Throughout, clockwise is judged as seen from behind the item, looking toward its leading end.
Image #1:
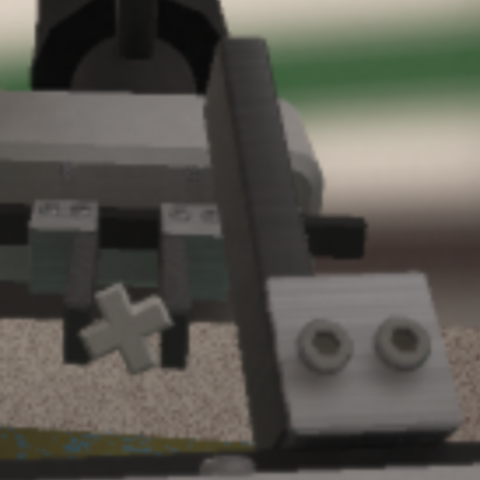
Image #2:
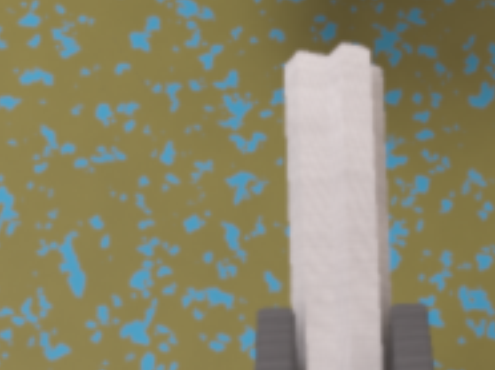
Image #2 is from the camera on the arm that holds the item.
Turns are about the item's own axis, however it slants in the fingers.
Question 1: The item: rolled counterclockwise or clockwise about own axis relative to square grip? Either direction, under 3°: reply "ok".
Clockwise
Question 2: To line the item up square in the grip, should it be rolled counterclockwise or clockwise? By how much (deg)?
Counterclockwise, 27°
